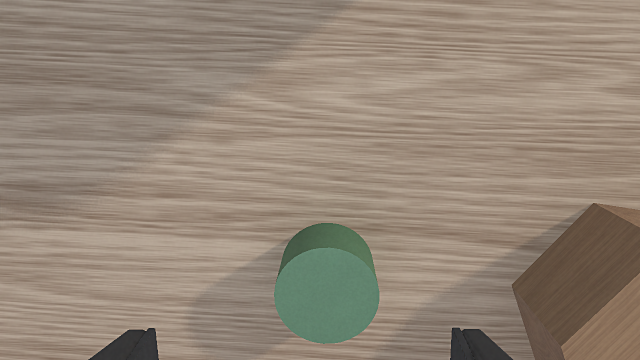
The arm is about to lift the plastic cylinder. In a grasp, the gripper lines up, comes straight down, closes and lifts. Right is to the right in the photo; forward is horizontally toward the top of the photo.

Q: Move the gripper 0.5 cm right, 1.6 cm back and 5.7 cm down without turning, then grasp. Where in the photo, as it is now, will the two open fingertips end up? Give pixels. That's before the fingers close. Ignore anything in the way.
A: (230, 294) and (423, 293)

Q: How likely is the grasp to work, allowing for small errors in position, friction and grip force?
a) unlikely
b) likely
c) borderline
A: b

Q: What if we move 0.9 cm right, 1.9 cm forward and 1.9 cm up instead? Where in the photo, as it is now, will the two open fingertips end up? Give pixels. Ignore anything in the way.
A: (161, 318) and (527, 317)
